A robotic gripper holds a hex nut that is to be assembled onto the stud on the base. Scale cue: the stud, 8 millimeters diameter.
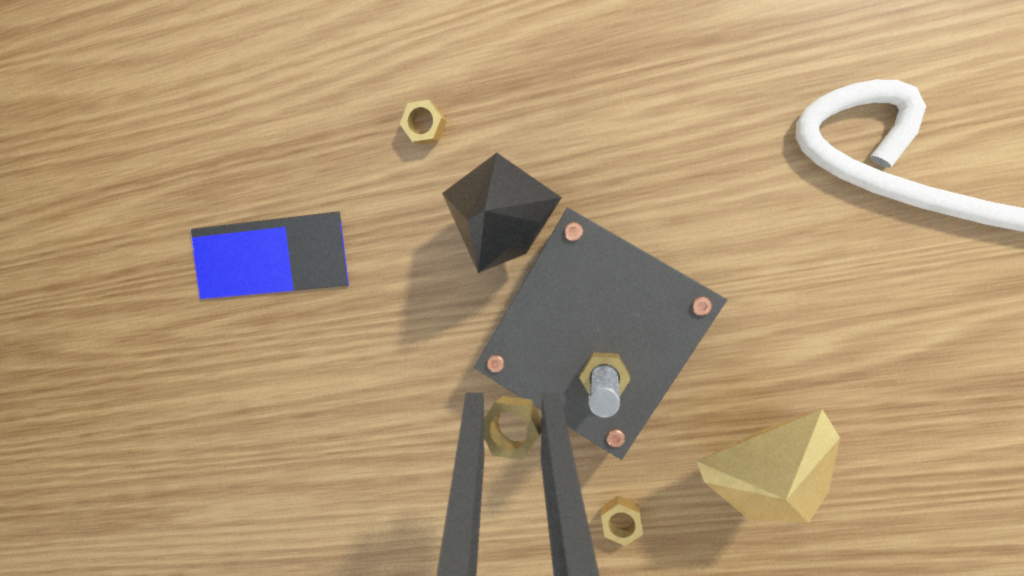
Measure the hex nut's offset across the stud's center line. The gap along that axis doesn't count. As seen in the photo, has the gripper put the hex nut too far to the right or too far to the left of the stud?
It has put it too far to the left.
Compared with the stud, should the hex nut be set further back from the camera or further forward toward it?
Further forward
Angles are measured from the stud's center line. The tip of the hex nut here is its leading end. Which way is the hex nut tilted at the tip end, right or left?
Right
